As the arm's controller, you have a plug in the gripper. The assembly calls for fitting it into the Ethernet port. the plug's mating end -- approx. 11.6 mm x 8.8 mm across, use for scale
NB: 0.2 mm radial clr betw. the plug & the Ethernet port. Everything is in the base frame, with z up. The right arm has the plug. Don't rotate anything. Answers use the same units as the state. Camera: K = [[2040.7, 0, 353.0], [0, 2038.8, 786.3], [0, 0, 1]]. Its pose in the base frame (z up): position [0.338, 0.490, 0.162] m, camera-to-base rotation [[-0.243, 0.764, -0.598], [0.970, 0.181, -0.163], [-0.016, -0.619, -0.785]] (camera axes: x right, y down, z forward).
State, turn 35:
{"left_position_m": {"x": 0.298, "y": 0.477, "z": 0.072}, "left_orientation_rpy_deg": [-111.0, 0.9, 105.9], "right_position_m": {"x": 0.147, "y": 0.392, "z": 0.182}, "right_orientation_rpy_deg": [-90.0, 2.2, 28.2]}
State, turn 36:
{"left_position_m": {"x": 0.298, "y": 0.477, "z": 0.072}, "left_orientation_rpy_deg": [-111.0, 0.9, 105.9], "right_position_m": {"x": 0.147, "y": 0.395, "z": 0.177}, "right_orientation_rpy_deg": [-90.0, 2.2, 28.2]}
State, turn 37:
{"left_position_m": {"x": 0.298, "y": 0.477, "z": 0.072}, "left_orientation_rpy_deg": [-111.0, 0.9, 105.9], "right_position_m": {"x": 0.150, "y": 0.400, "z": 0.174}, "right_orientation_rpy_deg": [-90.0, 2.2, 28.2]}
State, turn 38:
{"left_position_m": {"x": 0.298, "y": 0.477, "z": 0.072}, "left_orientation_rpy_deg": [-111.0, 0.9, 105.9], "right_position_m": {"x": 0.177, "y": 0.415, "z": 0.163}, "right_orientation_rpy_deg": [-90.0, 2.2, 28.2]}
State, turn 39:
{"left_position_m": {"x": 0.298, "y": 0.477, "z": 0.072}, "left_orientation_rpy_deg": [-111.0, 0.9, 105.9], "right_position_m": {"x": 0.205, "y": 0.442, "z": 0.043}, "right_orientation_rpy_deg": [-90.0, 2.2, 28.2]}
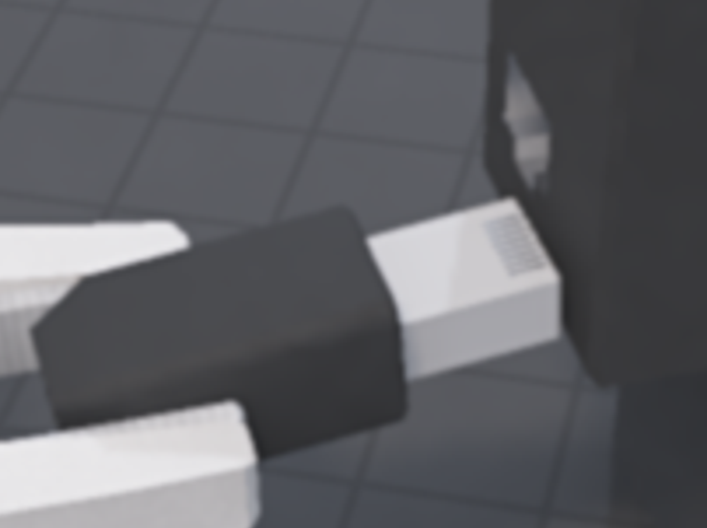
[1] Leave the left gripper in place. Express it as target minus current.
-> {"x": 0.000, "y": 0.000, "z": 0.000}
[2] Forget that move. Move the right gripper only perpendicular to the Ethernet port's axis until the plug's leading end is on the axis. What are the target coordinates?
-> {"x": 0.195, "y": 0.437, "z": 0.051}
